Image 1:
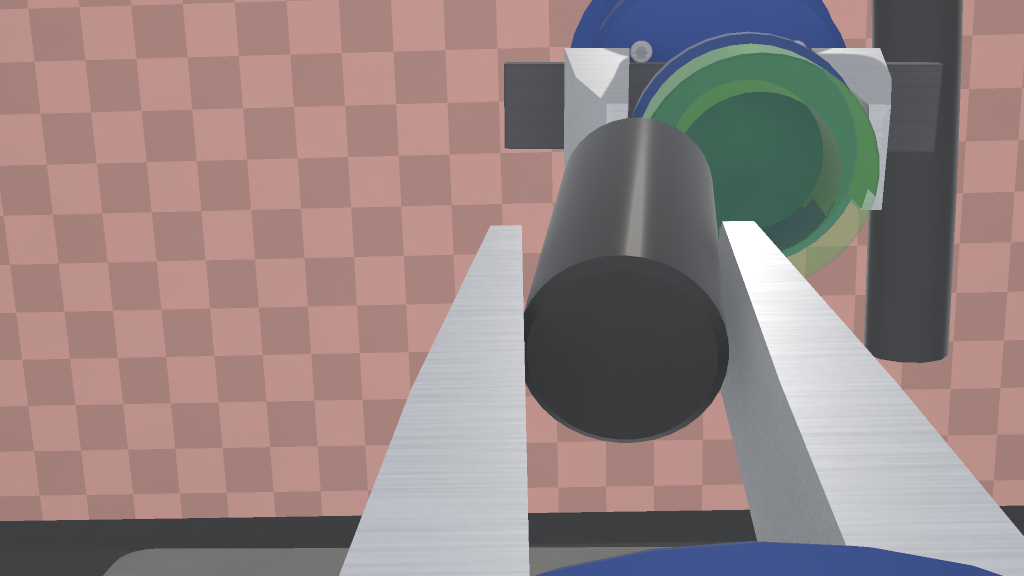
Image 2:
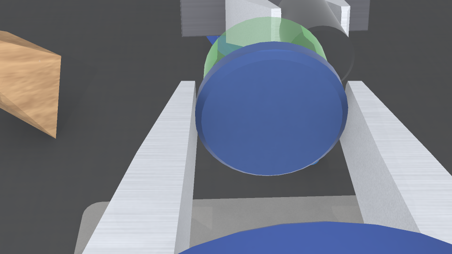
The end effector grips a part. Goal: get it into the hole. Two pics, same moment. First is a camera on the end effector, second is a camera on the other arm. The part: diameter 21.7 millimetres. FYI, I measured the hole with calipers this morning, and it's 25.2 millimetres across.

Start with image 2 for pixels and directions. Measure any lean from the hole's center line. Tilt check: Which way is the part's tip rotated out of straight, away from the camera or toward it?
The tip is rotated 8° toward the camera.

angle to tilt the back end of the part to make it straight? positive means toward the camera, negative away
+8°

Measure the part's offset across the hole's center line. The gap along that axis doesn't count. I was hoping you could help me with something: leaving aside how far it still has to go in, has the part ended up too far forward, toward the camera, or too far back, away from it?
back

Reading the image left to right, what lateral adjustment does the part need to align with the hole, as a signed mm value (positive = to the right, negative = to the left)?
-17.2 mm
